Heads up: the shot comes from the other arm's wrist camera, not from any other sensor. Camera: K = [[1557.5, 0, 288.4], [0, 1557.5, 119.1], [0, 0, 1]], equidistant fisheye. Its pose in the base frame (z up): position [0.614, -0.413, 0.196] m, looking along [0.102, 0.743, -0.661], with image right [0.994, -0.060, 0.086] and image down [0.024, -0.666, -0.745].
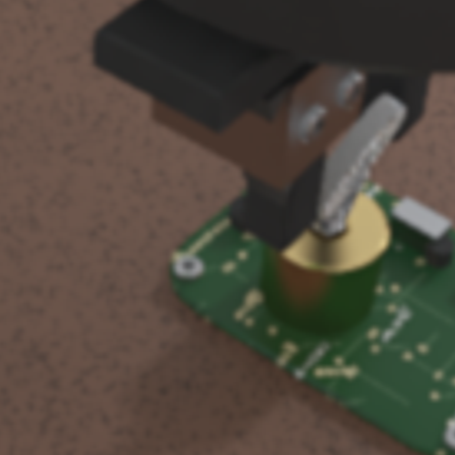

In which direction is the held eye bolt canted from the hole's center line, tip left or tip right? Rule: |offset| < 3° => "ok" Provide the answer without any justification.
left

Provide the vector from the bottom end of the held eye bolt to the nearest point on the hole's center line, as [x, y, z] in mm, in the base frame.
[0.1, -0.1, 0.0]

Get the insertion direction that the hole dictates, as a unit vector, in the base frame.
[0.00, 0.00, -1.00]

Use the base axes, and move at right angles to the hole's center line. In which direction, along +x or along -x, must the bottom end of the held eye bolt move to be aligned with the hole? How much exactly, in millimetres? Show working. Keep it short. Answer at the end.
Move right ≈ 0.1 mm, along [0.98, -0.18, 0.00]
Move farther from the camera ≈ -0.1 mm, along [0.18, 0.98, 0.00]
x: 0.1 × 0.98 + -0.1 × 0.18 = 0.1 mm
Final answer: +x, 0.1 mm

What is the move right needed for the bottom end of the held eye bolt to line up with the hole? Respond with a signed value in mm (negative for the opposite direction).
0.1

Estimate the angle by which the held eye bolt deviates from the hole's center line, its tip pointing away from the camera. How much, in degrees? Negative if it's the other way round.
26

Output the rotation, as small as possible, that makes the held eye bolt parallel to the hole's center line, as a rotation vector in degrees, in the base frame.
[-27, 0, 0]
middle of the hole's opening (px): (327, 223)
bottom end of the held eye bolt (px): (327, 217)
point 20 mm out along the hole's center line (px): (341, 131)
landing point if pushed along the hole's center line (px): (326, 223)
